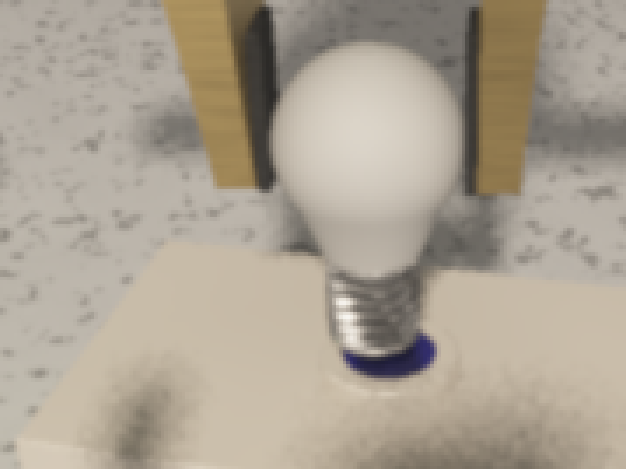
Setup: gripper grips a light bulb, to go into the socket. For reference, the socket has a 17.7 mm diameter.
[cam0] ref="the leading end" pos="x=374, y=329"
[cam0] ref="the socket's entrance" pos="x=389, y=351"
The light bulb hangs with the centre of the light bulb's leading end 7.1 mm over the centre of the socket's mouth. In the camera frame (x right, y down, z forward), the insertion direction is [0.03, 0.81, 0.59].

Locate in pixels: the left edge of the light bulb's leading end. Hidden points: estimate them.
x=331, y=331

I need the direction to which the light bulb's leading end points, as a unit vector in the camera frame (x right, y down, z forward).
[0.03, 0.81, 0.59]

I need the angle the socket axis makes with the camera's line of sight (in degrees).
55

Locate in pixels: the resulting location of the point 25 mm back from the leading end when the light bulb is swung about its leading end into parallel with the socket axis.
x=370, y=205

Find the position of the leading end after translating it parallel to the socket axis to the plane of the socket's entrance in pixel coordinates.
x=375, y=362

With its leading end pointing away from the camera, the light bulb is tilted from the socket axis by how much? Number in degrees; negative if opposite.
0

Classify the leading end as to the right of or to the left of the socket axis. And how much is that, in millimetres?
3 mm left

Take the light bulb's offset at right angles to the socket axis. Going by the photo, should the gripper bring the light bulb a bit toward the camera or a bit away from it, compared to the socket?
A bit away from the camera, 3 mm.

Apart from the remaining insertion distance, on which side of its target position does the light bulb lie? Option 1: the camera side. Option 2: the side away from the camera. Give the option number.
1

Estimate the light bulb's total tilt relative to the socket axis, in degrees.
0
